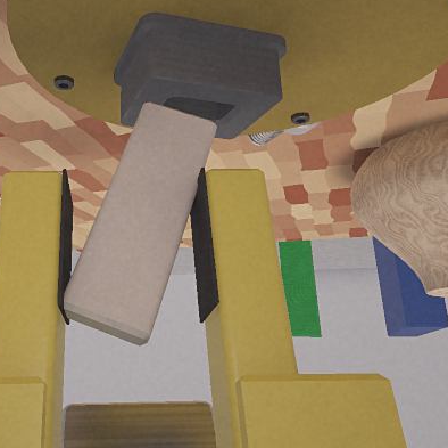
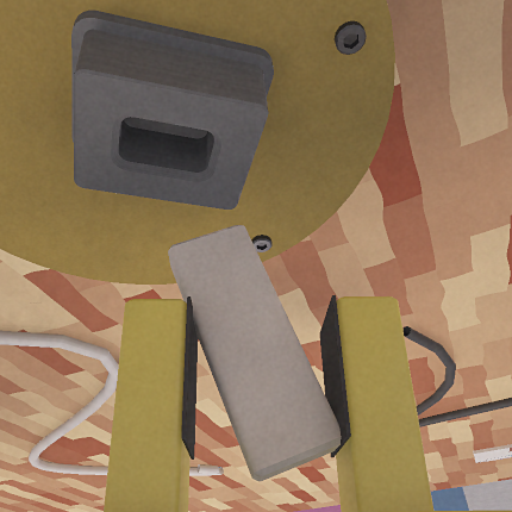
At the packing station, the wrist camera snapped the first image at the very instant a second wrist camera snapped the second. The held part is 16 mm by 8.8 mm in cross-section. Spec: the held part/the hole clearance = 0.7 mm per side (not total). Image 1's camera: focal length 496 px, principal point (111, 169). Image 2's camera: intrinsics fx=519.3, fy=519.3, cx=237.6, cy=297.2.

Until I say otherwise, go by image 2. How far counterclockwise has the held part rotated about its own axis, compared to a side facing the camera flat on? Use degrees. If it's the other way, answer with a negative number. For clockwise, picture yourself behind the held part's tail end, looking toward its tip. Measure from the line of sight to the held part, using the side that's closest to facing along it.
-10
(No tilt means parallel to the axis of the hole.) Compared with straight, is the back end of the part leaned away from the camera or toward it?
Away from the camera
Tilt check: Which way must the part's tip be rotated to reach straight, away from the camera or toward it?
The tip must be rotated 7° away from the camera.
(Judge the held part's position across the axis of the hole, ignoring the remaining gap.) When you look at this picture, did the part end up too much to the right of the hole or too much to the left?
right
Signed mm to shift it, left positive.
8.1 mm
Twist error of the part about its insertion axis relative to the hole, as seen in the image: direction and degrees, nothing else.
counterclockwise 15°
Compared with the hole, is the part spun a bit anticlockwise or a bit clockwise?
anticlockwise
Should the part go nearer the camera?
Yes
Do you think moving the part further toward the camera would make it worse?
No
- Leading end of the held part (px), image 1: (178, 121)
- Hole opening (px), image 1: (196, 112)
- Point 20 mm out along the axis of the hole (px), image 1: (199, 189)
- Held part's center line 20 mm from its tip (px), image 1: (149, 200)
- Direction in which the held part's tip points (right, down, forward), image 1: [0.35, -0.82, 0.46]
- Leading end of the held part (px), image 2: (206, 244)
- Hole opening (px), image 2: (165, 150)
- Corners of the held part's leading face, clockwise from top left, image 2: (170, 245), (239, 223), (238, 243), (174, 263)
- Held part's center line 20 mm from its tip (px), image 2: (242, 330)
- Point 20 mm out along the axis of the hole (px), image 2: (161, 229)
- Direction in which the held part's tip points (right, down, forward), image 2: [-0.37, -0.84, 0.41]
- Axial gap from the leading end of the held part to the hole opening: 9.9 mm
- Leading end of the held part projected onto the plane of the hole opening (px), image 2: (205, 208)
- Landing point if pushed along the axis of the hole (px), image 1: (177, 79)
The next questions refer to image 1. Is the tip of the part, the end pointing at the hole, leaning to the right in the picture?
Yes
